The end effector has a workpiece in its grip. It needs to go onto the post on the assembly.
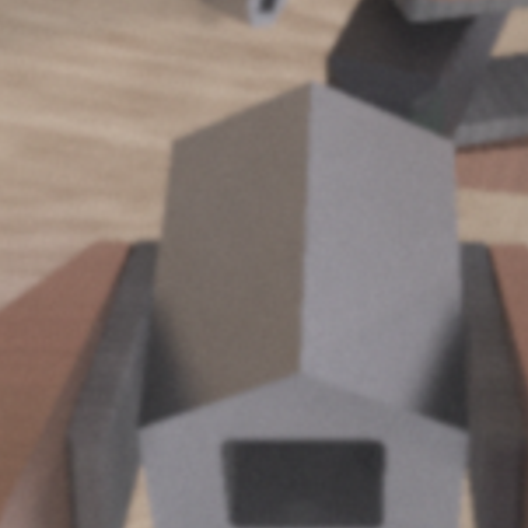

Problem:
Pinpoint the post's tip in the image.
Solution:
(375, 130)
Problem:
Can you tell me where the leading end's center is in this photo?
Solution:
(313, 195)
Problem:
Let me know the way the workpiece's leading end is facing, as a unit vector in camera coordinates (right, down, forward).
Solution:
[0.01, -0.74, 0.67]
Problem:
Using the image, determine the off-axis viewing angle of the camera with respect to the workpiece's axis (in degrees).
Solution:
45
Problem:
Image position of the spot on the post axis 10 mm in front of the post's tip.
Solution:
(329, 220)
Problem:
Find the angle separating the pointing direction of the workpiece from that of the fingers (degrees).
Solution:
26
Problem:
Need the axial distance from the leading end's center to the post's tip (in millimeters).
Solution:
9
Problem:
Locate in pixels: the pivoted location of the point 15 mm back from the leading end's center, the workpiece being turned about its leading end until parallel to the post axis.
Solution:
(234, 348)
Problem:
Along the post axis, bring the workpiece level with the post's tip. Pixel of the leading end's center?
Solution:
(354, 117)
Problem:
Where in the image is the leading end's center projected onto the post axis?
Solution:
(335, 209)
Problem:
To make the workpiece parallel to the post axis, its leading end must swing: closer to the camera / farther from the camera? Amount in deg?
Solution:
7° closer
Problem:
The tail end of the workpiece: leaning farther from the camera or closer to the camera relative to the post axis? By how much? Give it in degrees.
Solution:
7° closer
